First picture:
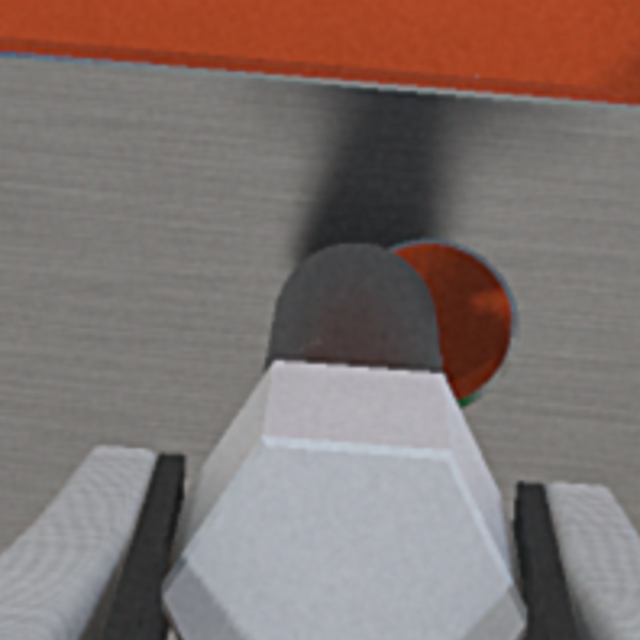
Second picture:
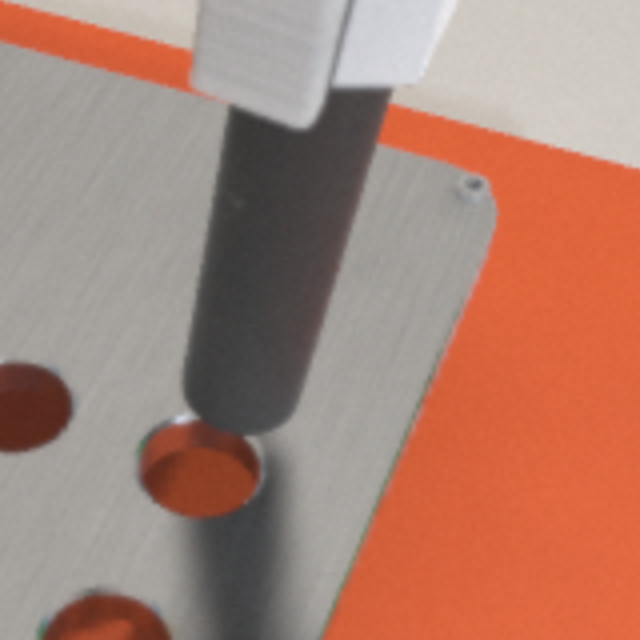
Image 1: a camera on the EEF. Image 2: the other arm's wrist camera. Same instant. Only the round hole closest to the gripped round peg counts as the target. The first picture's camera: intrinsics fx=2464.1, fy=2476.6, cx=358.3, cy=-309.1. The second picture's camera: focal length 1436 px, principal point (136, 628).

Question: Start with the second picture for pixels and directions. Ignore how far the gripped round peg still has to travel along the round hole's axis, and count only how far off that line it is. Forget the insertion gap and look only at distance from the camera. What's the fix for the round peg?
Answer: Move it toward the camera.
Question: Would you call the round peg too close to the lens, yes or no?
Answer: No
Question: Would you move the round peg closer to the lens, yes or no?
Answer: Yes
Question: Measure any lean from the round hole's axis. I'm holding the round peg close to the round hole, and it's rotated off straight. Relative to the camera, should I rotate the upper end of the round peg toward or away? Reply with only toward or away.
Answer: away
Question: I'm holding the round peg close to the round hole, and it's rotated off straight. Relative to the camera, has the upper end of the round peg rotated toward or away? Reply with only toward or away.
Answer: toward
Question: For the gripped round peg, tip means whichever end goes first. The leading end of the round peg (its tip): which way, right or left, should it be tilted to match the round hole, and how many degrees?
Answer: Right, 5°
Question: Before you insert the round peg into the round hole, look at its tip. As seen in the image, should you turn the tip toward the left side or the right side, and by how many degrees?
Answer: The right side, 5 degrees
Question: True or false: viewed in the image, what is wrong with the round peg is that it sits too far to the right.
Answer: True
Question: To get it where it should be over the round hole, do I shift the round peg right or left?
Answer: left
